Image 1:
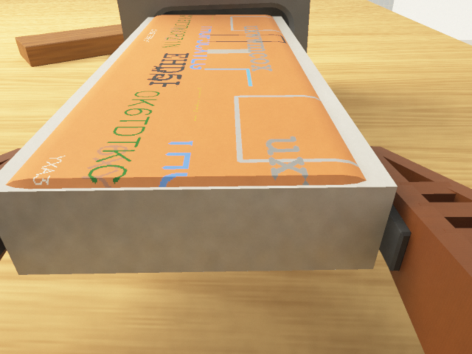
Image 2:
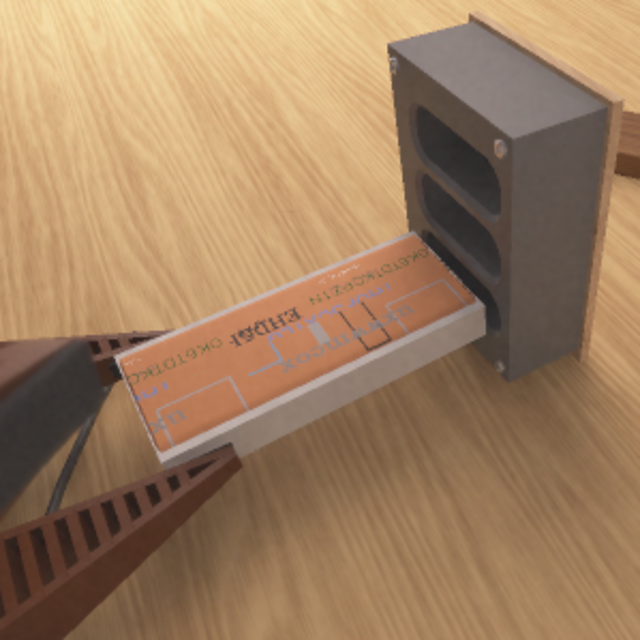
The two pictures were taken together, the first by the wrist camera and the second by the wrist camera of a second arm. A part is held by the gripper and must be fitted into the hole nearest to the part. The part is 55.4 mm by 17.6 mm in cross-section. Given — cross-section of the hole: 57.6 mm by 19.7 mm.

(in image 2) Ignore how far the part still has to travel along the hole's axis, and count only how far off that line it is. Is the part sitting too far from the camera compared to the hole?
Yes
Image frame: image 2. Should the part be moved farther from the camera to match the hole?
No
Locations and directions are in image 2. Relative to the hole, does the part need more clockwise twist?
No.
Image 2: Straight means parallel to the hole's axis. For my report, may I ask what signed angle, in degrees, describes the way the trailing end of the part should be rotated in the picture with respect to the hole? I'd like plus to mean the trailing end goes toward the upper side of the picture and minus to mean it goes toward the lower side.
+2.0°
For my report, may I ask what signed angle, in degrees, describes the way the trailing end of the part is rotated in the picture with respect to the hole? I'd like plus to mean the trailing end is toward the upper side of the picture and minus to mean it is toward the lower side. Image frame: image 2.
-2.0°
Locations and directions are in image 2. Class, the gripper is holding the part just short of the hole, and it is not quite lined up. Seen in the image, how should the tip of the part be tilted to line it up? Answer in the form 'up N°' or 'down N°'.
down 2.0°
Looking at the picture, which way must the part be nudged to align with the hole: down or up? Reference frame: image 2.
Down
